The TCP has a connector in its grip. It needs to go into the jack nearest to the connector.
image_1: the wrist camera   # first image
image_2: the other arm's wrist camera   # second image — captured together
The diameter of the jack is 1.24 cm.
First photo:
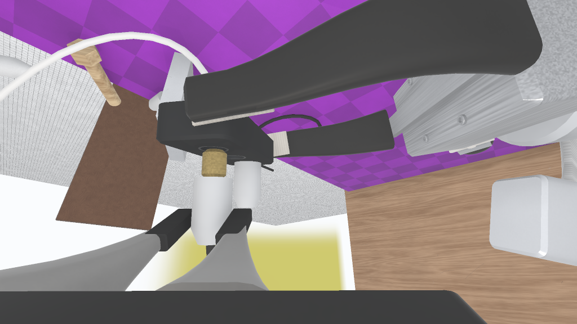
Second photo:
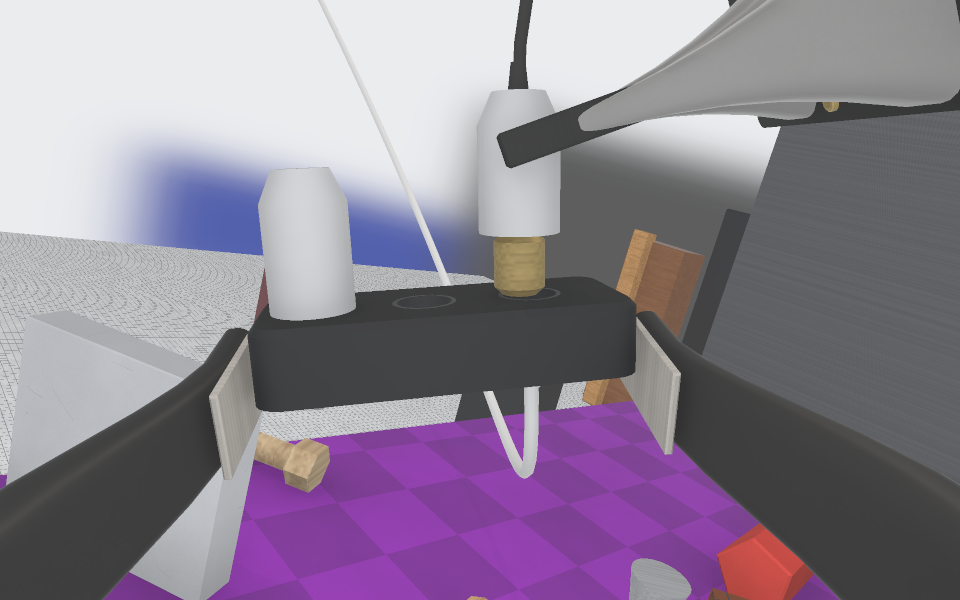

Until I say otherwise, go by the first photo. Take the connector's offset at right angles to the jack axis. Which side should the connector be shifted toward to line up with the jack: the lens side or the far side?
the lens side
